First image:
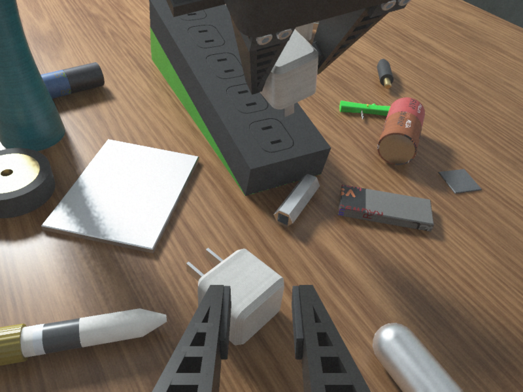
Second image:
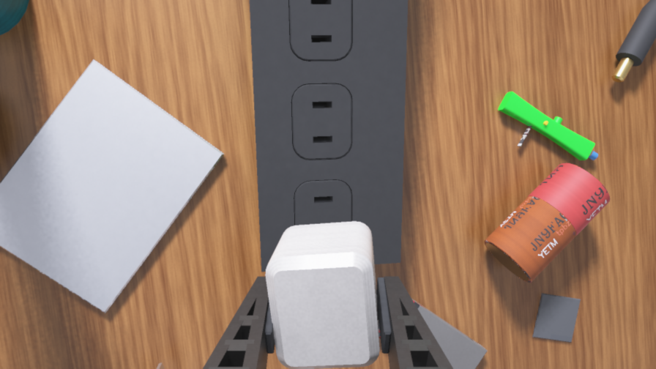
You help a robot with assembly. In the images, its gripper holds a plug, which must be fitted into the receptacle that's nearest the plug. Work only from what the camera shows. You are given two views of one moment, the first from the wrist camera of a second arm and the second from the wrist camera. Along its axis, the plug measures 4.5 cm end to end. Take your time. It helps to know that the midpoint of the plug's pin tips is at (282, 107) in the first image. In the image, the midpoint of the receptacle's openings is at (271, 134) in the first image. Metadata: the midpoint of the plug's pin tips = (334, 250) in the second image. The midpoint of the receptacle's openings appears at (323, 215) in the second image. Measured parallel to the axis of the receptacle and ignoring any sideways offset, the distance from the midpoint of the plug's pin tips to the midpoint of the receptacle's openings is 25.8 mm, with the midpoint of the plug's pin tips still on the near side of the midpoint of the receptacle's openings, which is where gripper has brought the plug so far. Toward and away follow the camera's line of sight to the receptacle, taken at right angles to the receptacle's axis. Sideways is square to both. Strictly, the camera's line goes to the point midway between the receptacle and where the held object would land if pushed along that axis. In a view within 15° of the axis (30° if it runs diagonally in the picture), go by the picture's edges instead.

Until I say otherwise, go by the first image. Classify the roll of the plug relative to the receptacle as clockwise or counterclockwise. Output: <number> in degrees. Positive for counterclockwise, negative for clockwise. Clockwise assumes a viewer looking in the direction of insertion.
5

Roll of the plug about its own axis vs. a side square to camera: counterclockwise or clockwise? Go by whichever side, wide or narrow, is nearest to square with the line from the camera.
Counterclockwise

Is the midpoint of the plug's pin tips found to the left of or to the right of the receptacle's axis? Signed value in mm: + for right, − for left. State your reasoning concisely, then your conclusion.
Tip at (282, 107), receptacle at (271, 134)
Gap along the axis ≈ 25.8 mm
Pushed straight in, it lands at (274, 139)
Its miss has a component of 4.4 px right
Scale that way ≈ 1.62 px/mm
Offset = 4.4 / 1.62 = 2.7 mm
Answer: 2.7

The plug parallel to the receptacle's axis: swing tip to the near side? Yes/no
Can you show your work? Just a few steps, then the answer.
Tip at (282, 107)
30 mm back along its center line: (282, 67)
If it were straight, that would be at (293, 64)
The difference has a component of 4.5 px to the near side
At about 1.14 px/mm, that's 4.5 / 1.14 = 3.9 mm
Its back end leans asin(3.9 / 30) = 7° that way, so its tip points to the far side
Answer: Yes

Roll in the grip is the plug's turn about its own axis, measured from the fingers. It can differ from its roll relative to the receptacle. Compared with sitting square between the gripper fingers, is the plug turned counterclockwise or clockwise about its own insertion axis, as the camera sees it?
Counterclockwise

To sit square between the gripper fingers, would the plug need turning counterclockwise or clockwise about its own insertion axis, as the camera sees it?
Clockwise

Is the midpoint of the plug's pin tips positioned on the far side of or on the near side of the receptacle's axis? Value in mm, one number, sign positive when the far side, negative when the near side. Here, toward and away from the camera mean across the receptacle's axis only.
-3.6
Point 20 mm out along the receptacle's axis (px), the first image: (277, 110)
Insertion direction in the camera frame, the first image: [-0.15, 0.62, 0.77]
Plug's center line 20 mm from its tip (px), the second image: (329, 275)
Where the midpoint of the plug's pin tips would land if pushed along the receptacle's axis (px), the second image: (323, 226)
